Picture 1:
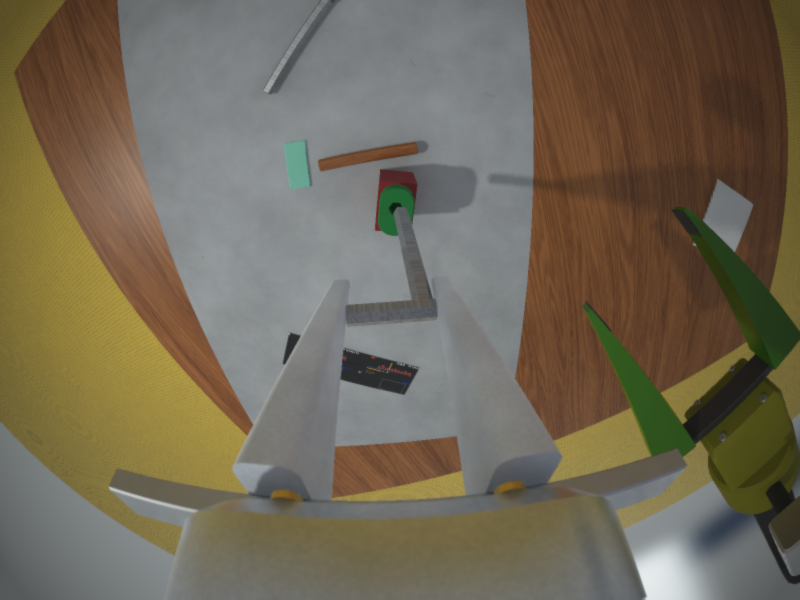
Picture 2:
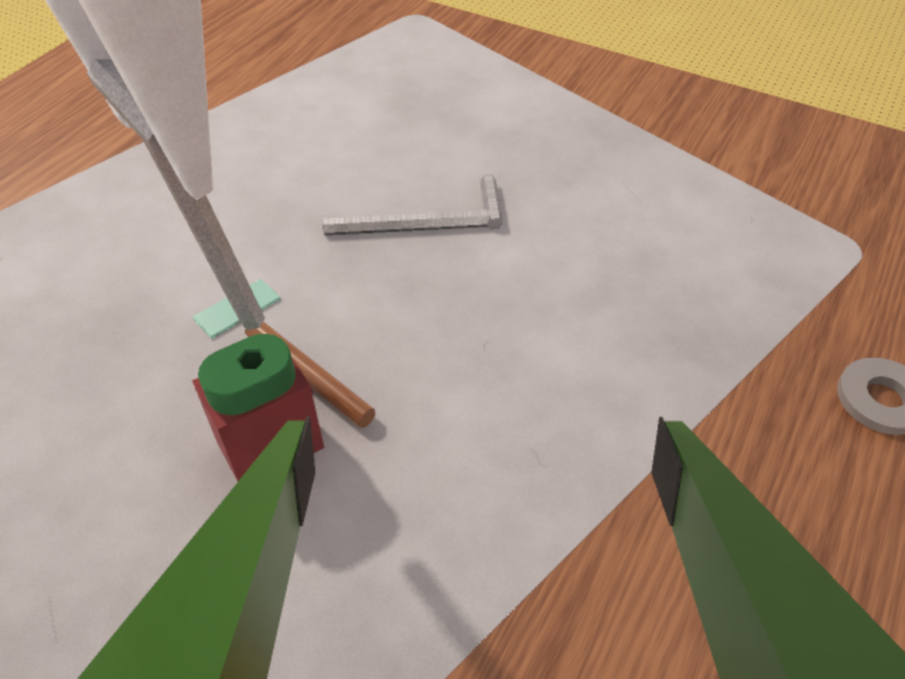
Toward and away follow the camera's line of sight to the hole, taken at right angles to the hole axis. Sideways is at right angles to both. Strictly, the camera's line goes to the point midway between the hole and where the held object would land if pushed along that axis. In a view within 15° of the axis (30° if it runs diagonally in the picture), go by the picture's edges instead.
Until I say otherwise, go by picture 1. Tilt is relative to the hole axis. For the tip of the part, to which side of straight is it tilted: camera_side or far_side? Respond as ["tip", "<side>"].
["tip", "camera_side"]

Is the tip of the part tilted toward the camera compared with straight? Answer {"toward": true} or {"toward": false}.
{"toward": true}

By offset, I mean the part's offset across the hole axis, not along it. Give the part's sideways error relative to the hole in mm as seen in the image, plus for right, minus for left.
+2.4 mm

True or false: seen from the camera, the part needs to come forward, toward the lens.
False

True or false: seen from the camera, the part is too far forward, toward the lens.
True

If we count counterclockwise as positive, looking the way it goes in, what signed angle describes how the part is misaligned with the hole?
7°

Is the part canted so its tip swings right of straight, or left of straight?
Left

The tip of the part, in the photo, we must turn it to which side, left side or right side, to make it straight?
right

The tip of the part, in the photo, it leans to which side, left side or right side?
left
